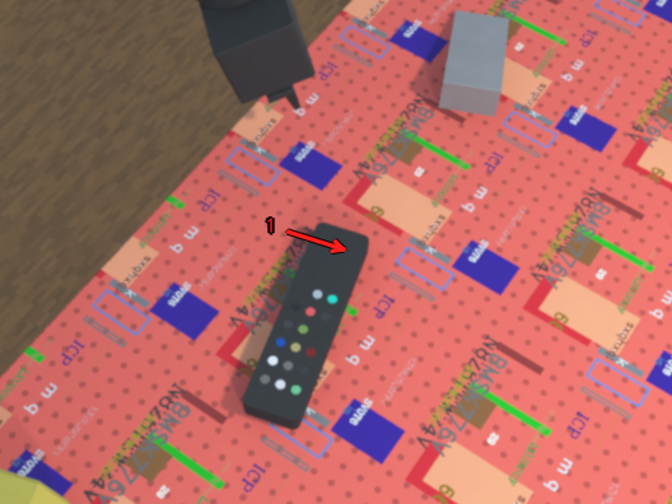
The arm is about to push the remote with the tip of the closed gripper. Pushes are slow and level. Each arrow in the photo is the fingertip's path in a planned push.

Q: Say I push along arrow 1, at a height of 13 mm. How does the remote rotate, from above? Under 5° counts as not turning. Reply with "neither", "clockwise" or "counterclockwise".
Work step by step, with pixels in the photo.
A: The push goes from (287, 231) to (343, 249).
In the photo, it goes mostly right.
The center of mass is at (308, 321).
The push's line passes above the center of mass.
Pushing right, above the center of mass, turns it clockwise.
Answer: clockwise
